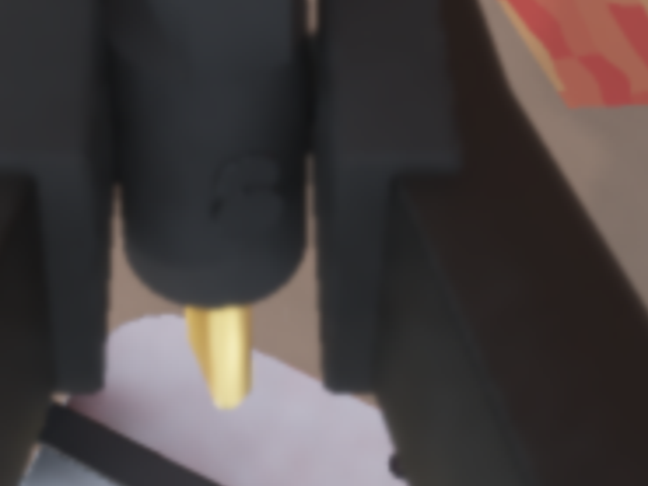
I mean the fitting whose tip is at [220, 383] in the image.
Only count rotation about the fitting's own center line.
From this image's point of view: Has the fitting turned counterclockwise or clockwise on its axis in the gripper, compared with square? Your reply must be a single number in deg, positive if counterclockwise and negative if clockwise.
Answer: 20

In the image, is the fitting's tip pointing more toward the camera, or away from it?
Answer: Away
